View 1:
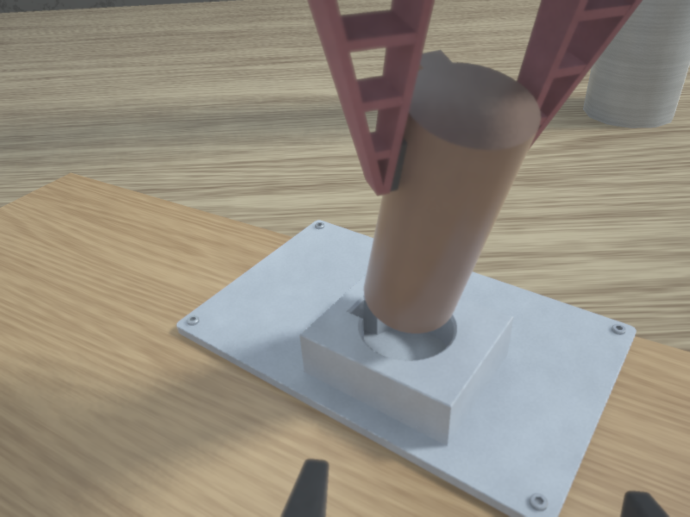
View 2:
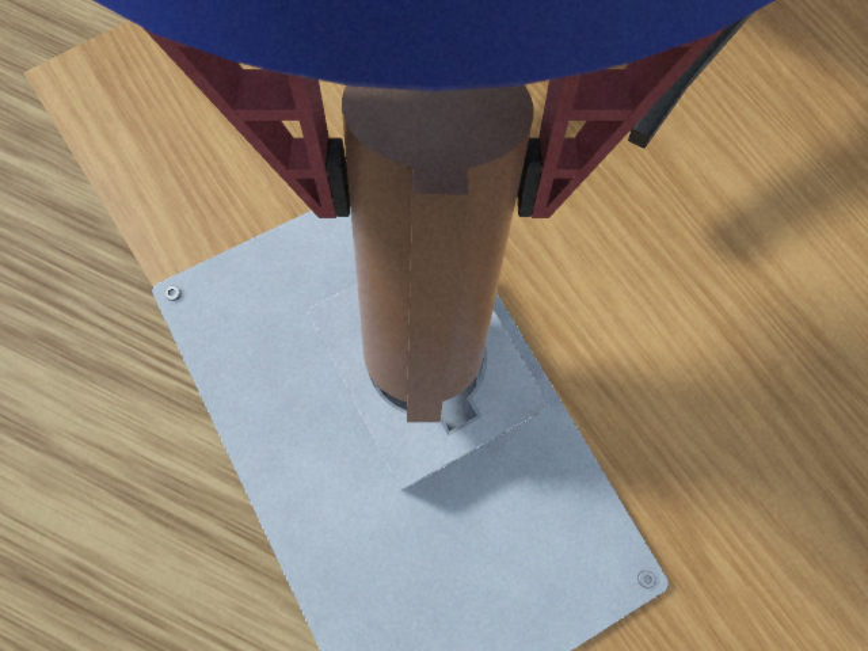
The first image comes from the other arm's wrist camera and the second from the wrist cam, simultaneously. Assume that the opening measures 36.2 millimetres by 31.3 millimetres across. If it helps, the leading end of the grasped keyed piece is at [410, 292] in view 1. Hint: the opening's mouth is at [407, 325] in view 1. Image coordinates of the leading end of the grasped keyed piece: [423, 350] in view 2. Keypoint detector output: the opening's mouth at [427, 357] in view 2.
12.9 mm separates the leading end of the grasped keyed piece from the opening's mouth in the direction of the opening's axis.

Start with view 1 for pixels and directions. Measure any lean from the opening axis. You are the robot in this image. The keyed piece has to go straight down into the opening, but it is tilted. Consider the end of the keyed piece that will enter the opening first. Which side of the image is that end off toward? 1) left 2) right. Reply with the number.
1

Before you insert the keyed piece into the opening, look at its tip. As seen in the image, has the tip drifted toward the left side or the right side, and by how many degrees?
The left side, 10 degrees

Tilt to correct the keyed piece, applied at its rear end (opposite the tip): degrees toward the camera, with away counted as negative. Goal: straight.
-17°

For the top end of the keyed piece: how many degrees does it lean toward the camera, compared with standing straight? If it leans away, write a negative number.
+17°

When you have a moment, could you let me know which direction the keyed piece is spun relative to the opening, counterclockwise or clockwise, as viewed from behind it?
Clockwise

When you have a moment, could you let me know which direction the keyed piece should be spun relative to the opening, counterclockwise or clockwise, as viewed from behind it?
Counterclockwise

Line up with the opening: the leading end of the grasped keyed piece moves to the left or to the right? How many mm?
1 mm left

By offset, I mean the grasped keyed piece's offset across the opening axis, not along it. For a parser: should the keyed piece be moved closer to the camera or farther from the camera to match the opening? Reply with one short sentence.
It should be moved closer to the camera.

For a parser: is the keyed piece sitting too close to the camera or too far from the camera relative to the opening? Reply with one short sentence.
It is too far from the camera.
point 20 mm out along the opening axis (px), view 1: [408, 278]
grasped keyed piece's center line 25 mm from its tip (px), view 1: [425, 244]
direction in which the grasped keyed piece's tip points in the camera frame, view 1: [-0.09, 0.60, 0.79]
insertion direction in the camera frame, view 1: [0.05, 0.82, 0.58]
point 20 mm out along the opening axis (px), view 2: [429, 340]
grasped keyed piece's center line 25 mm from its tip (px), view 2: [426, 291]
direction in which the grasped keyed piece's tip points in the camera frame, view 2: [-0.05, 0.55, 0.83]
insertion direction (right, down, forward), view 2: [-0.04, 0.25, 0.97]
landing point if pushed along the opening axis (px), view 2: [421, 360]
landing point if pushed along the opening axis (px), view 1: [409, 322]
